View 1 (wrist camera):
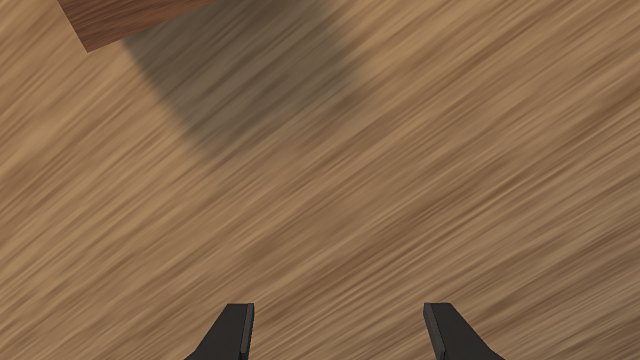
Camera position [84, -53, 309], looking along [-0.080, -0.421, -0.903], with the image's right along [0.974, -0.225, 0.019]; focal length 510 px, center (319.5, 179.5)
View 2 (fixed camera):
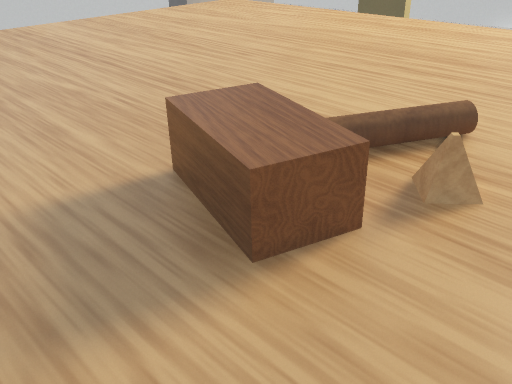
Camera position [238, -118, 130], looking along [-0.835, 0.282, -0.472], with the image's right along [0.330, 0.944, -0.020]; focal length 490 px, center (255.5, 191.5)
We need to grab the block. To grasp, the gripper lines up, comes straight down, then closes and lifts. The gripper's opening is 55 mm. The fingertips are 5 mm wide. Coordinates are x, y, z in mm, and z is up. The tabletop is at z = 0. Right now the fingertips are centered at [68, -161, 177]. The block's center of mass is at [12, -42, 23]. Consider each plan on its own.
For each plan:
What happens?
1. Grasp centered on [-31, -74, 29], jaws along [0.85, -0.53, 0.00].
It slips out as the fingers close.
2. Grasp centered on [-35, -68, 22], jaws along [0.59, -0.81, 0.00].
It slips out as the fingers close.
